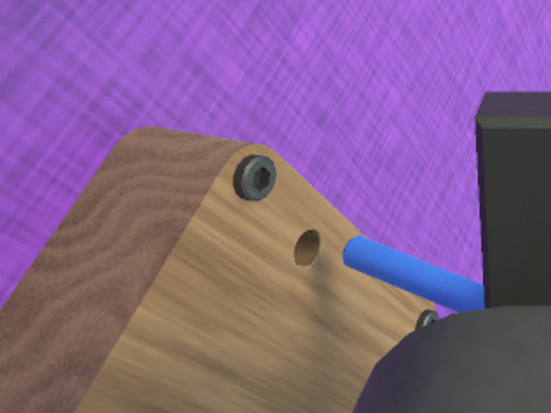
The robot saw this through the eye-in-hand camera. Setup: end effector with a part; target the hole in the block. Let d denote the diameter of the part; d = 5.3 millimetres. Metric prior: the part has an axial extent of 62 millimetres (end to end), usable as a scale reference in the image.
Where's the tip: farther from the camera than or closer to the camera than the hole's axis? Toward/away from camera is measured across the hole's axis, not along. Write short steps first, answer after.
Tip at x=350, y=249, hole at x=308, y=248
Gap along the axis ≈ 6.6 mm
Pushed straight in, it lands at x=317, y=242
Its miss has a component of 7.3 px farther from the camera
Scale that way ≈ 3.83 px/mm
Offset = 7.3 / 3.83 = 1.9 mm
Answer: farther
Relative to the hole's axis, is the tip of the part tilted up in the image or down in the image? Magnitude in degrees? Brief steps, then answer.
Tip at x=350, y=249
20 mm back along its center line: x=455, y=292
If it were straight, that would be at x=456, y=272
The difference has a component of 19.4 px down in the image
At about 6.62 px/mm, that's 19.4 / 6.62 = 2.9 mm
Its back end leans asin(2.9 / 20) = 8° that way, so its tip points up in the image
Answer: 8° up
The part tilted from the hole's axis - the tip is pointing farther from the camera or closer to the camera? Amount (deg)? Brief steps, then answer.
If it were straight, the part would be seen about 55° from end-on
It's seen about 60° from end-on
Its back end leans 60 - 55 = 5° farther from the camera, so its tip points closer to the camera
Answer: 5° closer
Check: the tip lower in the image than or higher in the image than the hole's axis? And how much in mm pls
1.3 mm higher
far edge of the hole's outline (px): x=319, y=251
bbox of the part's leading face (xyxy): [342, 237, 358, 261]
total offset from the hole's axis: 2.3 mm
